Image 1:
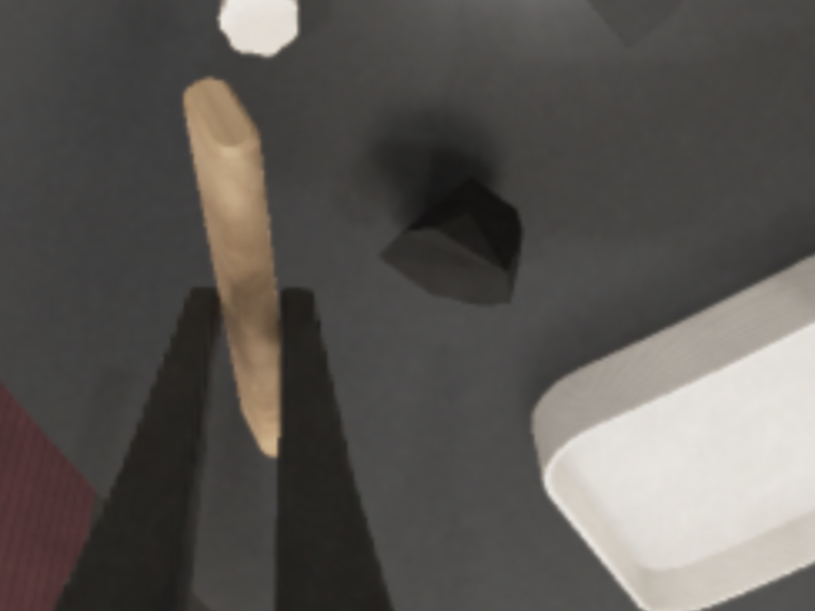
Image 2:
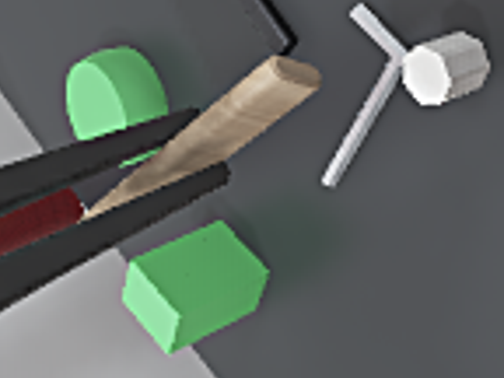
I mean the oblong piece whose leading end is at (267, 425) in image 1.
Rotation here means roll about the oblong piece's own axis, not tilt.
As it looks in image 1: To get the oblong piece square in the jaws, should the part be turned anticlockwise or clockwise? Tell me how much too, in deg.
24° clockwise
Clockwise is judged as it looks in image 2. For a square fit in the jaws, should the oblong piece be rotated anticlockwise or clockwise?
anticlockwise
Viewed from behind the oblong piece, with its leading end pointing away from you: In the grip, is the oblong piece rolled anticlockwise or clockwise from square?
anticlockwise
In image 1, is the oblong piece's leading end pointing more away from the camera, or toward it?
away
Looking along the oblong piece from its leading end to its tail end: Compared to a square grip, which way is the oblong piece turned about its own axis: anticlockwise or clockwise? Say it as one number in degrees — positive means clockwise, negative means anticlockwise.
24
